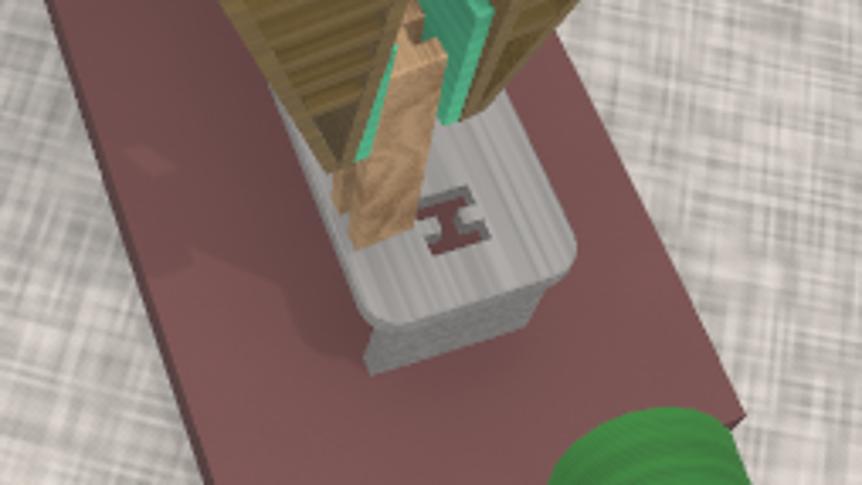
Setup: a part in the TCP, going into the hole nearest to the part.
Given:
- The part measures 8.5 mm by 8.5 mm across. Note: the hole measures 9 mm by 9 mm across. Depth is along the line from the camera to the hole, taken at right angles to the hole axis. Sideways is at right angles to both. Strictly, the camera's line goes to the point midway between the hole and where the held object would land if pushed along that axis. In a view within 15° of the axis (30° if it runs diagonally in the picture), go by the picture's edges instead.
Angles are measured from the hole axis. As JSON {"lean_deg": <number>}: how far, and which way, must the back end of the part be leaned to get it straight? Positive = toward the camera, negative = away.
{"lean_deg": -6}
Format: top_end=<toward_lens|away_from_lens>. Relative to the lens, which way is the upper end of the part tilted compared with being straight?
top_end=toward_lens
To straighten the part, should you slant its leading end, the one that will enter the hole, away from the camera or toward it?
toward
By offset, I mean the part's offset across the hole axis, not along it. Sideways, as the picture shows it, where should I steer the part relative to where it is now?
Further right
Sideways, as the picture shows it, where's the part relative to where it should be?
Too far left
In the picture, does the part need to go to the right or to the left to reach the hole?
It needs to go to the right.
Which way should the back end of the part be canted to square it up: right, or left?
It should be canted right.
